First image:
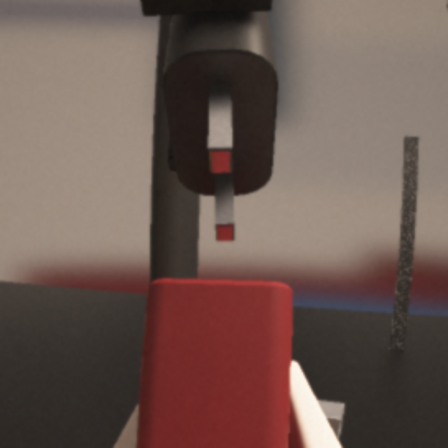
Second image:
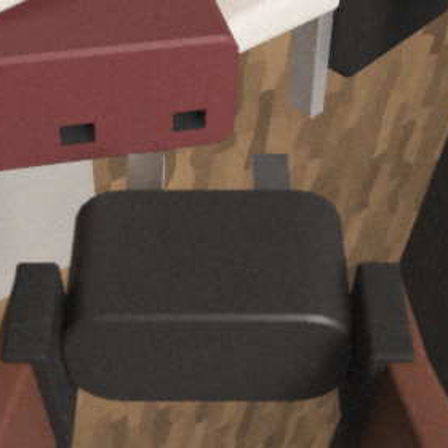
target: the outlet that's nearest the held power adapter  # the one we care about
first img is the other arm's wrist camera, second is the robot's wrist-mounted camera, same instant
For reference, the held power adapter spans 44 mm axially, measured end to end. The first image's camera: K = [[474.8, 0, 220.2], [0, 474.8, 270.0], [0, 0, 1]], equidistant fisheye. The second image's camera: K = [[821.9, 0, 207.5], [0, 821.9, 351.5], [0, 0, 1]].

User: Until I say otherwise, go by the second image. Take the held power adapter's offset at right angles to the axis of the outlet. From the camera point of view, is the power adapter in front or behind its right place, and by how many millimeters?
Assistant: In front, 1.2 mm
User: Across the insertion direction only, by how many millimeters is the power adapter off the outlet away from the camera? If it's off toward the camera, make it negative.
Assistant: -1.2 mm
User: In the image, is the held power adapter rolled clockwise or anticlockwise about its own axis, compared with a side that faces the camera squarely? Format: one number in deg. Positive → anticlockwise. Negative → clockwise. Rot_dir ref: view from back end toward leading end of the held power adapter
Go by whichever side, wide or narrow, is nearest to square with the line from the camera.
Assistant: 0
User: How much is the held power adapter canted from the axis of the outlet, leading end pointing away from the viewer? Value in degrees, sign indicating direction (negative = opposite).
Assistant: 0
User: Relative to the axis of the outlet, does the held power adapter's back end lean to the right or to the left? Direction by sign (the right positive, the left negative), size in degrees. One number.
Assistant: -15
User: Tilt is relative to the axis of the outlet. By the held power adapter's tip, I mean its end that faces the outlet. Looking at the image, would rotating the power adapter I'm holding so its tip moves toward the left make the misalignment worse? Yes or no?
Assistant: No
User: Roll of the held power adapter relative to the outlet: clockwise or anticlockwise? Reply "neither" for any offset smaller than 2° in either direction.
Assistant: anticlockwise
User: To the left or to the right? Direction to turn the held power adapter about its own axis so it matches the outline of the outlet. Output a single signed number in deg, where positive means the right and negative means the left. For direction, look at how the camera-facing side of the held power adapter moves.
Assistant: 3
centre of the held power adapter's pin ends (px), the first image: [223, 201]
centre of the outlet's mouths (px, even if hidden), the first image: [202, 304]
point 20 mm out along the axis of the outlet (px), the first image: [208, 212]
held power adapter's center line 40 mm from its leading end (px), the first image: [222, 76]
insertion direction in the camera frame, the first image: [-0.05, 0.96, -0.27]
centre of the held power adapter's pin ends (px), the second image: [208, 160]
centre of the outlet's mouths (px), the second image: [134, 127]
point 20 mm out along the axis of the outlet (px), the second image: [155, 193]
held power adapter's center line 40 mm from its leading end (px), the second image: [208, 341]
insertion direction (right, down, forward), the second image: [-0.25, -0.76, 0.60]
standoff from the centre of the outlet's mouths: 17.9 mm
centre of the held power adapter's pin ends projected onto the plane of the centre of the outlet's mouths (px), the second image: [185, 102]
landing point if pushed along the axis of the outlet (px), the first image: [218, 293]
